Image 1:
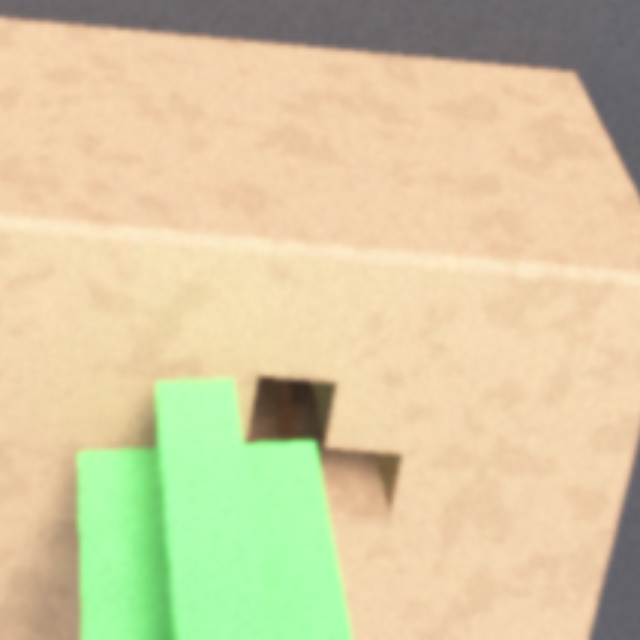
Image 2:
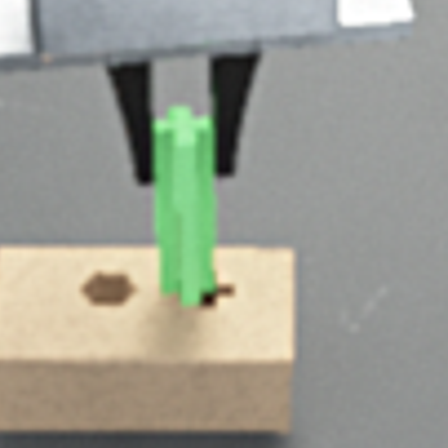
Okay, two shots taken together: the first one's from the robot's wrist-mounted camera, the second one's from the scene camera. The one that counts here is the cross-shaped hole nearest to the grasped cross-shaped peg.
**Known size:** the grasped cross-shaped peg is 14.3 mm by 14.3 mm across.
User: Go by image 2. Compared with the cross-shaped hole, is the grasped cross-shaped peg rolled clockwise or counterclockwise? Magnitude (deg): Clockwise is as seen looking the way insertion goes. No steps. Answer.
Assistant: counterclockwise, 9°

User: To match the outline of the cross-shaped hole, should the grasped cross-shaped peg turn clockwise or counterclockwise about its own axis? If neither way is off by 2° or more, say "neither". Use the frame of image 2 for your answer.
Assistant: clockwise

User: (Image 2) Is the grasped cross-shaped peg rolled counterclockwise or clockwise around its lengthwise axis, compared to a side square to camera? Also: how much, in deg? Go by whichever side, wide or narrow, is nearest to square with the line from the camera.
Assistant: Unclear from this view: somewhere between 14° clockwise and 14° counterclockwise. I'd look again from closer, or from another side.
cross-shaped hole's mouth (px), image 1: [280, 476]
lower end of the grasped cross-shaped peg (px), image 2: [187, 288]
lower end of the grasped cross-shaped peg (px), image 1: [196, 468]
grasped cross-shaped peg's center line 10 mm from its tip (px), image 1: [209, 588]
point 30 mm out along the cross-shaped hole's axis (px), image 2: [205, 199]
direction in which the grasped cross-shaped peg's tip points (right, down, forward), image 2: [-0.02, 0.68, 0.74]
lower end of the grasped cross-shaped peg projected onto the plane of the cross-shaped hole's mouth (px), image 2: [187, 289]
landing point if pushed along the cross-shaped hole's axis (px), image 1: [196, 466]
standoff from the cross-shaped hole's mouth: 0 mm
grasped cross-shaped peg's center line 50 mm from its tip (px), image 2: [182, 134]

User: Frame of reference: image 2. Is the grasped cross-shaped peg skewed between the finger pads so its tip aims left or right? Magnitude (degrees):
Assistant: 0°

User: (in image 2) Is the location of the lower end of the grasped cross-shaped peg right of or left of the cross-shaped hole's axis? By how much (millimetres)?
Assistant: left, 5 mm

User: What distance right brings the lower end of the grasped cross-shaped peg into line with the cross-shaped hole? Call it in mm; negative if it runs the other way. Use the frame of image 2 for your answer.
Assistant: +5
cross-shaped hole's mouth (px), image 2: [207, 289]
